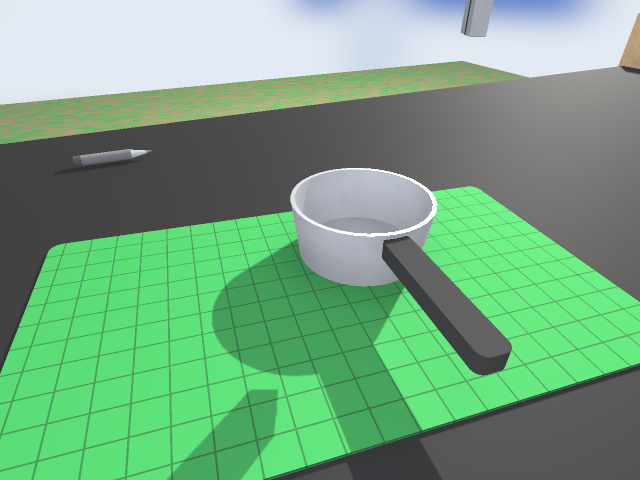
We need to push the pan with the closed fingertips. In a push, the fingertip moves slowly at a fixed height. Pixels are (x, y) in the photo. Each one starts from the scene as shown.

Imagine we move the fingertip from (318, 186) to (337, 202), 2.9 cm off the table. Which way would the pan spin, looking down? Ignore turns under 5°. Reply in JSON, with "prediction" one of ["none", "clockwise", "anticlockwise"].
{"prediction": "none"}

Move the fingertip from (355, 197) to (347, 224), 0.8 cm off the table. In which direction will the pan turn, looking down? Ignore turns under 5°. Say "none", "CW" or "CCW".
CCW

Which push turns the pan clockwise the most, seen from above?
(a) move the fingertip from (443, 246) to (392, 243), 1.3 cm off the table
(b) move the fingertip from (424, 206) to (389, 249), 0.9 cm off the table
(b)
